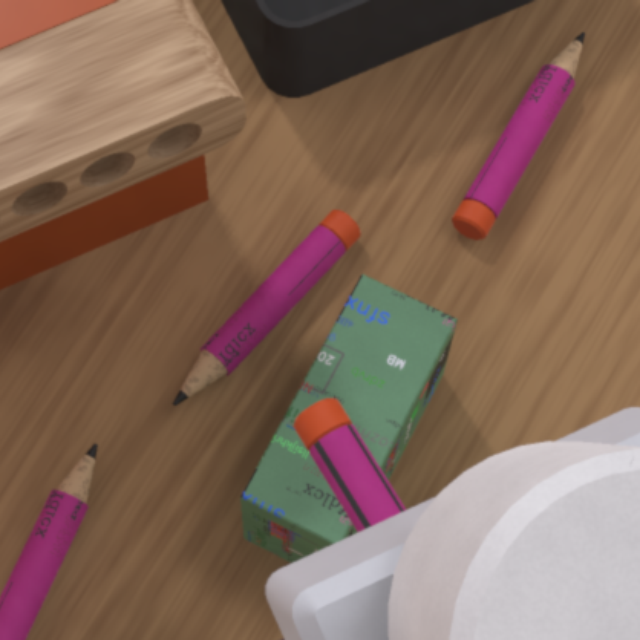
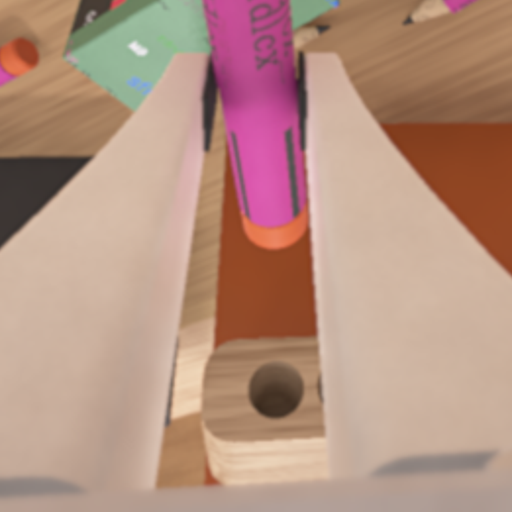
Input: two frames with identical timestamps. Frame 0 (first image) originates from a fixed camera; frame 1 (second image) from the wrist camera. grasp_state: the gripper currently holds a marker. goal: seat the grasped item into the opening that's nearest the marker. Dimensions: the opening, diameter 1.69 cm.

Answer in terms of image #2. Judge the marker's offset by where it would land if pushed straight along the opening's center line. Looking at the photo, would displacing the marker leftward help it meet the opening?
No

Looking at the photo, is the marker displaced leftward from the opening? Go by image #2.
Yes

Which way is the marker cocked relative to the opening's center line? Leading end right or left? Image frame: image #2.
right

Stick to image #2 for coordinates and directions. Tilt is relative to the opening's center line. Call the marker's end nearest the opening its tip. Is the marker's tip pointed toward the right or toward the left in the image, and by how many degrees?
Toward the right, 5°
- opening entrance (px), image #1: [174, 141]
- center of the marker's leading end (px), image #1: [313, 410]
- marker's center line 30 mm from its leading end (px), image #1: [372, 505]
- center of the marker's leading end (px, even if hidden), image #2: [276, 222]
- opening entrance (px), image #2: [276, 389]
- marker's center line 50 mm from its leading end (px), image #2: [254, 58]
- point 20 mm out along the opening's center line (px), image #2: [276, 359]
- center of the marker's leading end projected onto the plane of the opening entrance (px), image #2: [273, 389]
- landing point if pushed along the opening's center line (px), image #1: [177, 139]

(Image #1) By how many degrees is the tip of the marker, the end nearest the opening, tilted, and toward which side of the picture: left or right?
5° to the left

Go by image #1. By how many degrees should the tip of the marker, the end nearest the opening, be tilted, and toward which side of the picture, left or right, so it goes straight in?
5° to the right
